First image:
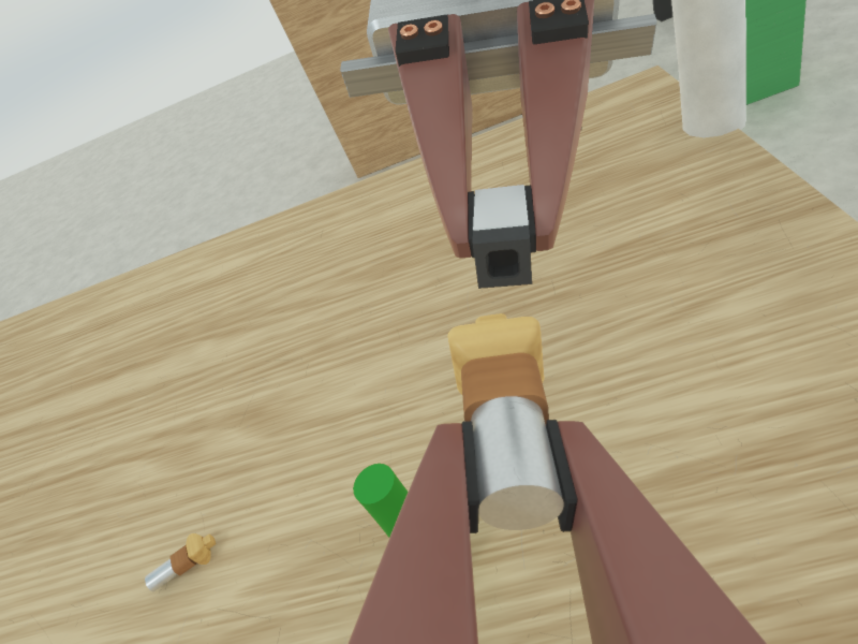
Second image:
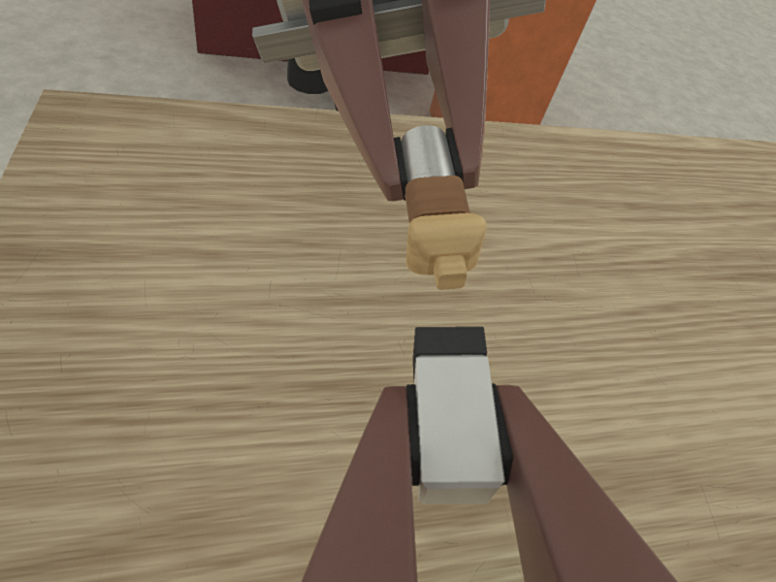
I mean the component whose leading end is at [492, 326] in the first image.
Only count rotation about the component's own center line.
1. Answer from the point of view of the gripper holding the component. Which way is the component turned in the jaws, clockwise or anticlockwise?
anticlockwise
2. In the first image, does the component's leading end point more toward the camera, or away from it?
away
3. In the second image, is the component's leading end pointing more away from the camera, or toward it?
toward
